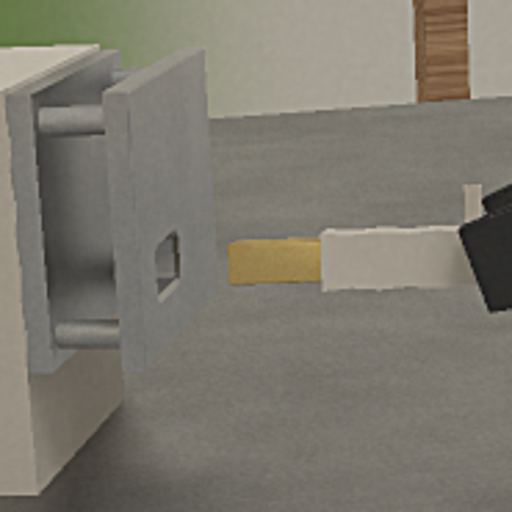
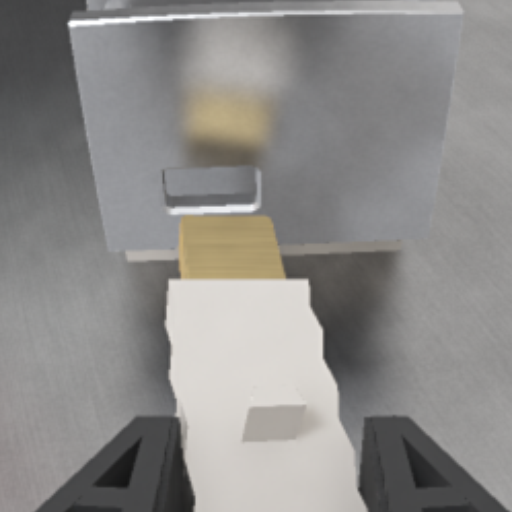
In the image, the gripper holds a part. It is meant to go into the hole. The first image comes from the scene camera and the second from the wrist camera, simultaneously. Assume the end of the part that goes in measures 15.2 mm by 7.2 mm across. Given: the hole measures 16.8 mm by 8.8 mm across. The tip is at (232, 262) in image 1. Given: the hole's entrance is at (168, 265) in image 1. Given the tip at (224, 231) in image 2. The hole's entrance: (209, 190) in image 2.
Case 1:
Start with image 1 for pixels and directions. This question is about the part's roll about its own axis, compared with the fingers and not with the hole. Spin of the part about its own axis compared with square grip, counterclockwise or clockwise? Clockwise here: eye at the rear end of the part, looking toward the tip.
clockwise
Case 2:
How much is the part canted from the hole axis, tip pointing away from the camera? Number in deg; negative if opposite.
-5
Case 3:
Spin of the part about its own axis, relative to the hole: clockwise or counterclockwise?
clockwise
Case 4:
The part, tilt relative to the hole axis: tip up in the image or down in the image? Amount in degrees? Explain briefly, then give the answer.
Tip at (232, 262)
30 mm back along its center line: (400, 257)
If it were straight, that would be at (398, 259)
The difference has a component of 2.5 px up in the image
At about 5.63 px/mm, that's 2.5 / 5.63 = 0.4 mm
Its rear end leans asin(0.4 / 30) = 1° that way, so its tip points down in the image
So: 1 degree down
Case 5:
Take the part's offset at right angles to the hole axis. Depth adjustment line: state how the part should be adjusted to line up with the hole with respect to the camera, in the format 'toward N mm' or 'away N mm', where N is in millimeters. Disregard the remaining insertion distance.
toward 2.4 mm
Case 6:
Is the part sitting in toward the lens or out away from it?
out
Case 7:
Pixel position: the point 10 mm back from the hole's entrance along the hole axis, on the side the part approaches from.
(222, 264)
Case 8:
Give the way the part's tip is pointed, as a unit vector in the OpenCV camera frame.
[-1.00, 0.03, 0.08]
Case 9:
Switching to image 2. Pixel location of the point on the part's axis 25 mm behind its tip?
(243, 345)
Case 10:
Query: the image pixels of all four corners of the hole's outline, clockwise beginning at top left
(161, 172), (256, 168), (257, 207), (165, 211)
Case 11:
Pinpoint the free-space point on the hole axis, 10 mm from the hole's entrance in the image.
(209, 226)
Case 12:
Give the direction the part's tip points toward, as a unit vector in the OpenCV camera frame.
[-0.15, -0.64, 0.75]
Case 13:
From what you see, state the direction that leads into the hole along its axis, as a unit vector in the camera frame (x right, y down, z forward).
[-0.05, -0.65, 0.76]
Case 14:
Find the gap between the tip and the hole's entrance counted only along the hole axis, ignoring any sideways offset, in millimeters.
11.2
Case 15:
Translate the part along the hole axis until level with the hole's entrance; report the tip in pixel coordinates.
(223, 190)
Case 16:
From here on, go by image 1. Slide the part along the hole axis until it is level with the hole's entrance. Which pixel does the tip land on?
(171, 263)
